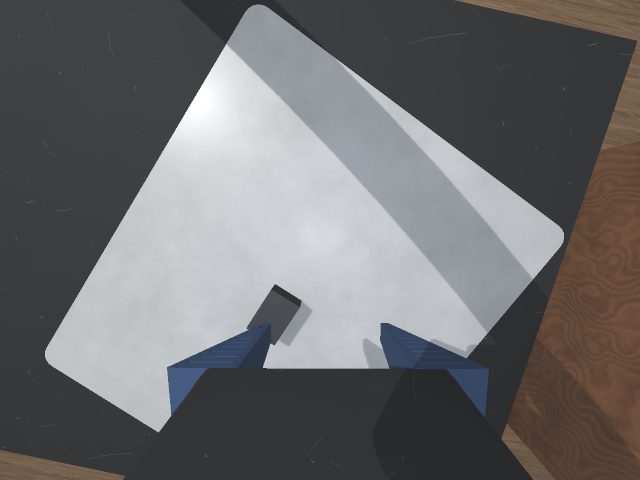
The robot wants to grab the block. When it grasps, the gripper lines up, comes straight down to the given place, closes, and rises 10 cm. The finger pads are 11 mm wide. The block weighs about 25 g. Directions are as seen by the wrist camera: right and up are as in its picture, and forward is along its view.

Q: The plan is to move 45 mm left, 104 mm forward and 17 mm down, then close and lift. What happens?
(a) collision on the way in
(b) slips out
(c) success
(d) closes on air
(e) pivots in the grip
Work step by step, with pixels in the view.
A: Open fingertips: [248, 307] and [309, 307]
Their height above the table: 10 mm
Way in: clear.
The fingers overlap it by 8 mm from their tips.
Width at the pads: 45 mm
Once gripped, the pads press on it about 10° from head-on.
Weight: about 25 g
Center of mass: [274, 314], 9 mm horizontally from the middle of where it's gripped
The pads can hold that.
Answer: c

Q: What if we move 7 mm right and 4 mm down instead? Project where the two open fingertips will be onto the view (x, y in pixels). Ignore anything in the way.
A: [284, 338] and [393, 338]

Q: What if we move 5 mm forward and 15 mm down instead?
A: [272, 353] and [378, 353]

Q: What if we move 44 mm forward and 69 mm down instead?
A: [283, 400] and [365, 401]

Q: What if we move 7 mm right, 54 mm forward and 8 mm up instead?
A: [294, 295] and [372, 294]

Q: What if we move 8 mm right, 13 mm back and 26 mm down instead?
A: [280, 392] and [402, 393]

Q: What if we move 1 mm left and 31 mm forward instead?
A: [278, 314] and [366, 314]

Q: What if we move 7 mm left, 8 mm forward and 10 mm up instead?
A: [262, 309] and [365, 309]

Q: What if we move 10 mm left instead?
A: [253, 331] and [362, 331]
